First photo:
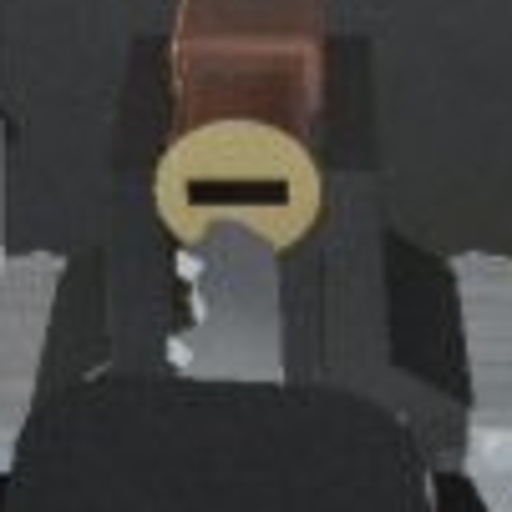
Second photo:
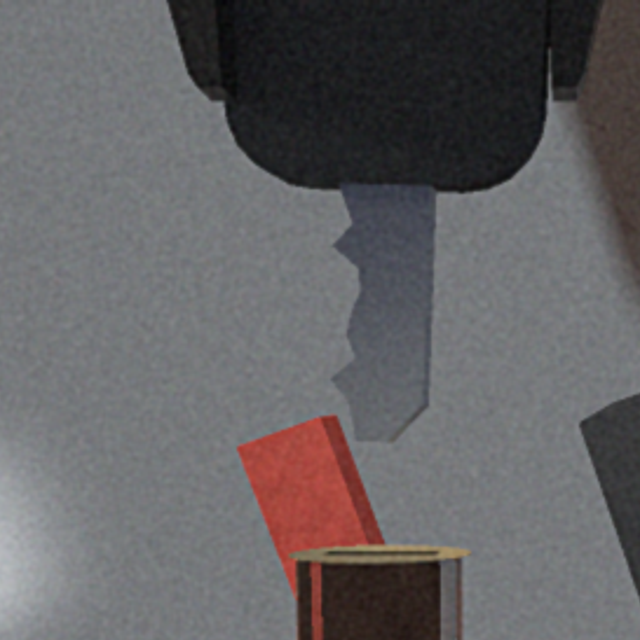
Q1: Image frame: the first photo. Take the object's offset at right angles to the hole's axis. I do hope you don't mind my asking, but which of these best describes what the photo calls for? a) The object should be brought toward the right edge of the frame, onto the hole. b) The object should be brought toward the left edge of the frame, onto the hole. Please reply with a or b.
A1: a
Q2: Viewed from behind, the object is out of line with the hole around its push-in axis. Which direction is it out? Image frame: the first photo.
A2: Clockwise
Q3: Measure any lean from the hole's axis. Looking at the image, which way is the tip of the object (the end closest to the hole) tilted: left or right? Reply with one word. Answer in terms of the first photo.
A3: left
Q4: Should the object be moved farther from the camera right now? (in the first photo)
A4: Yes
